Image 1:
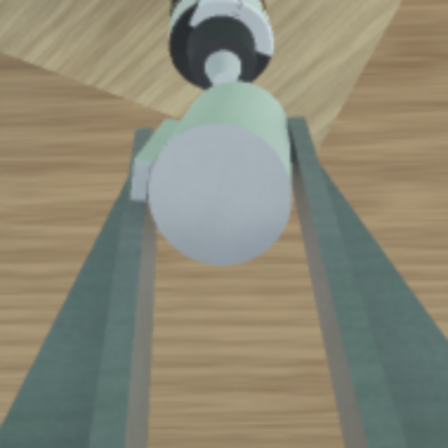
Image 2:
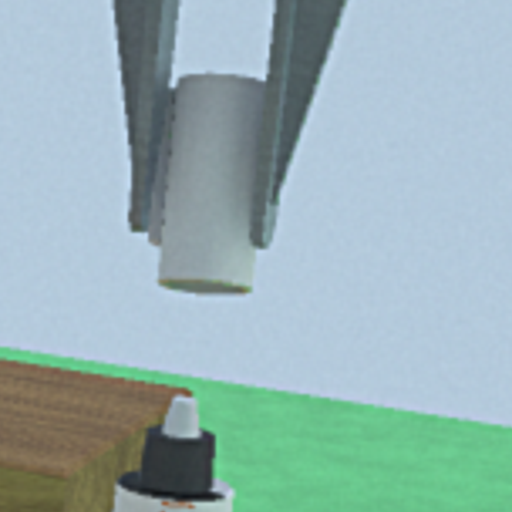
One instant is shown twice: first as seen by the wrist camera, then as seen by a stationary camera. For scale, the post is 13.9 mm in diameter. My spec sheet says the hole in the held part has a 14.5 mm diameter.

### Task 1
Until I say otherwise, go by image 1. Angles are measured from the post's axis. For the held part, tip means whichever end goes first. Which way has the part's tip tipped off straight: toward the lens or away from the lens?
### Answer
Away from the lens, by 20°.

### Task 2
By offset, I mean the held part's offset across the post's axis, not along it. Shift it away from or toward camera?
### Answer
Away

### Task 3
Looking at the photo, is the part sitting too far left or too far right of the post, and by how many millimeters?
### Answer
Too far right, 1 mm

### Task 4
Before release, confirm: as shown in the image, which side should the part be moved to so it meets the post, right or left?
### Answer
Left

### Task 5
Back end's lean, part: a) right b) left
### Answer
b

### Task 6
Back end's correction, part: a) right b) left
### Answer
a
